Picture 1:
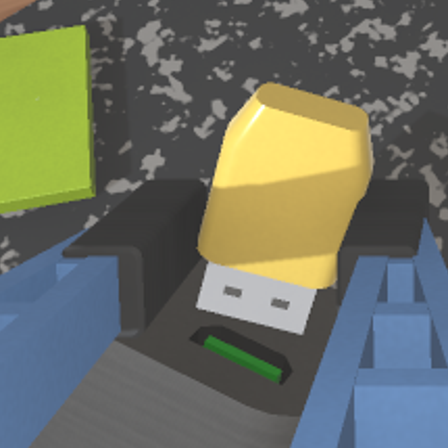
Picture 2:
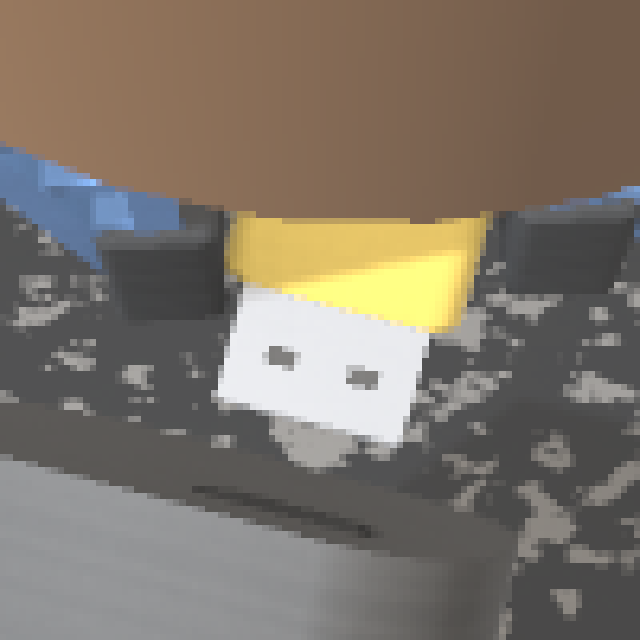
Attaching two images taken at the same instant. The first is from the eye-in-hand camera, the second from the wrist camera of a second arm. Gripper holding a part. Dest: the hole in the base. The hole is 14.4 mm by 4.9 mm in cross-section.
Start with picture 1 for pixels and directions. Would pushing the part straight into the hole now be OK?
No. Tilt the part's back end 3.6 degrees left, pivoting on its tip. Roll it 19.7 degrees clockwise, as seen from its back end. Then guide it straight in.
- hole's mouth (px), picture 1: [244, 351]
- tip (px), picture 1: [252, 310]
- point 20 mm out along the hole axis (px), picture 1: [269, 231]
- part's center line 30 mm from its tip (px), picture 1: [308, 123]
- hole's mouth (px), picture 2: [287, 510]
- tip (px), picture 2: [306, 418]
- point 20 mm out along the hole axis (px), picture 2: [342, 243]
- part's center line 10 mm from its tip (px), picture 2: [342, 287]
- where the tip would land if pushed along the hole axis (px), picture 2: [287, 510]
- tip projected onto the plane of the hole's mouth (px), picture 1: [244, 351]
